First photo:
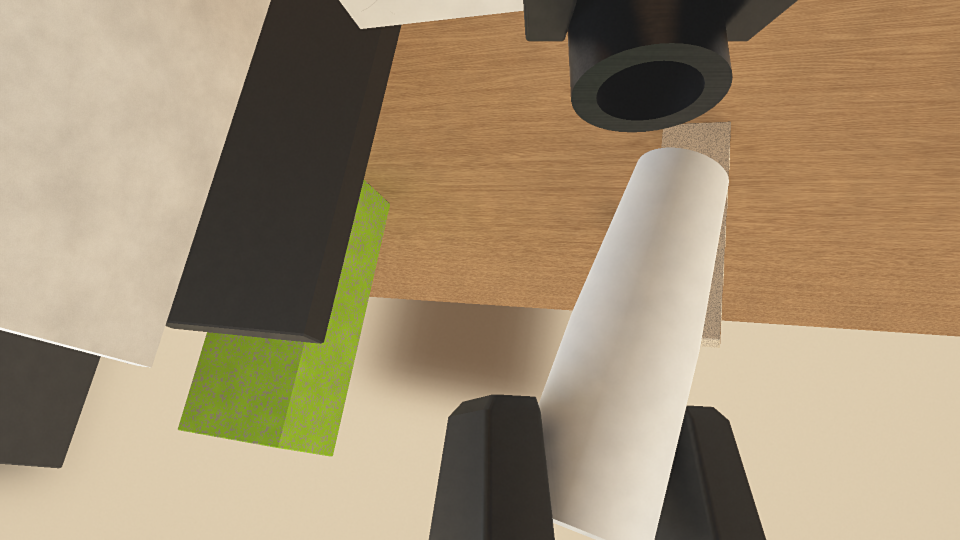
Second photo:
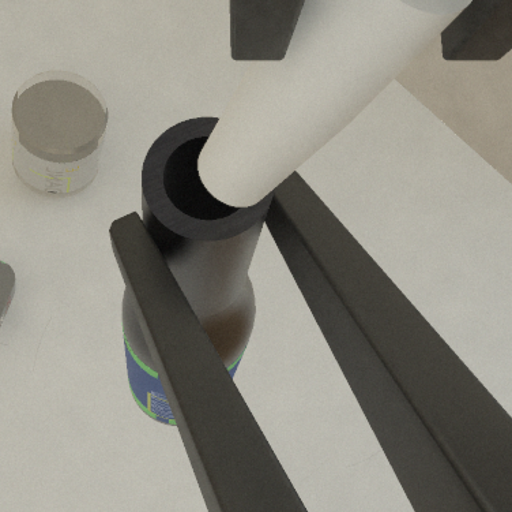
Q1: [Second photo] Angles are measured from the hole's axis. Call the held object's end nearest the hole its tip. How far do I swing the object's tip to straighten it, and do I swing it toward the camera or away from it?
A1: 10.4°, away from the camera
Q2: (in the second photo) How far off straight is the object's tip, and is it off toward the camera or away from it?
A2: 10.4°, toward the camera
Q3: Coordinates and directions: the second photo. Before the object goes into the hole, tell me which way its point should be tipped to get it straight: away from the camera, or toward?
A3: Away
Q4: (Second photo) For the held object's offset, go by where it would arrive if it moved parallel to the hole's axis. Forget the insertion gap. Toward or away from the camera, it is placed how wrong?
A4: Too much toward the camera
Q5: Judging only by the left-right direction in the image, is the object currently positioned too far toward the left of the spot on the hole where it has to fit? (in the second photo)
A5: No
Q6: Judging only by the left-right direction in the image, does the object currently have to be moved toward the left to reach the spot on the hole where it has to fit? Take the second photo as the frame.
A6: Yes
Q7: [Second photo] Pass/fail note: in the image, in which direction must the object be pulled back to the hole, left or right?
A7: Left
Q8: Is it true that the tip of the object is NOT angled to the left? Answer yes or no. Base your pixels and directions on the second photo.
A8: no
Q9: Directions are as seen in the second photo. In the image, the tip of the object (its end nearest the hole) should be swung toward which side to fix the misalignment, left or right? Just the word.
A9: right
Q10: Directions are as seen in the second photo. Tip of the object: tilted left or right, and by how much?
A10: Left by 18.3°
